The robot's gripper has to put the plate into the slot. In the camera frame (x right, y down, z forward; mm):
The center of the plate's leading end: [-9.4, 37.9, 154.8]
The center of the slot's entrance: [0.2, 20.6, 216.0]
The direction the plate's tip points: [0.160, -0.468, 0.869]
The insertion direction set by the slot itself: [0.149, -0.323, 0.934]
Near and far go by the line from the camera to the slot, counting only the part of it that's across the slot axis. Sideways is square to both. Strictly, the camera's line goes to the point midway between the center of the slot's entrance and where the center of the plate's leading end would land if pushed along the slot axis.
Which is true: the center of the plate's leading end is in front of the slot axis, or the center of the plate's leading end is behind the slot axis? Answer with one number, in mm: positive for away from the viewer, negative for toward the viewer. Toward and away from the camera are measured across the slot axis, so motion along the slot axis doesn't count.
-4

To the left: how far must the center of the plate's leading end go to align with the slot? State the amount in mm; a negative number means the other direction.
-1

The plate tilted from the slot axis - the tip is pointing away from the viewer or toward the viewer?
Toward
